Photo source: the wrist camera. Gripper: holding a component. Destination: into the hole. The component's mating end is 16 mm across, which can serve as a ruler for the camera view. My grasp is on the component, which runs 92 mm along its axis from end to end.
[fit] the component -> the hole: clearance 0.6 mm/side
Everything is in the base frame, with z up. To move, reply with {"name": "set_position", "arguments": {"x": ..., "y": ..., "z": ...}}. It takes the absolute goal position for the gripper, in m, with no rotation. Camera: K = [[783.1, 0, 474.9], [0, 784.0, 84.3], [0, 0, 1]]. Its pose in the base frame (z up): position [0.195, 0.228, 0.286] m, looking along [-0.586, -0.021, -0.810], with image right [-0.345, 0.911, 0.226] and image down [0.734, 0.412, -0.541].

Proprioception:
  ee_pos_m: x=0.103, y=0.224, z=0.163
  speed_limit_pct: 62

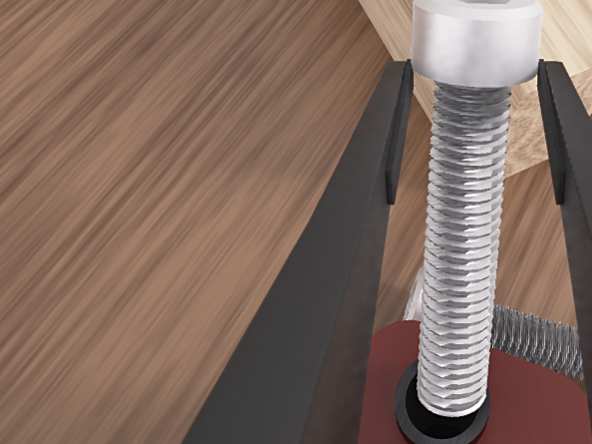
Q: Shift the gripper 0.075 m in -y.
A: {"name": "set_position", "arguments": {"x": 0.103, "y": 0.149, "z": 0.163}}

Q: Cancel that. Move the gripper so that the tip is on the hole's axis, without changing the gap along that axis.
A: {"name": "set_position", "arguments": {"x": 0.104, "y": 0.222, "z": 0.163}}
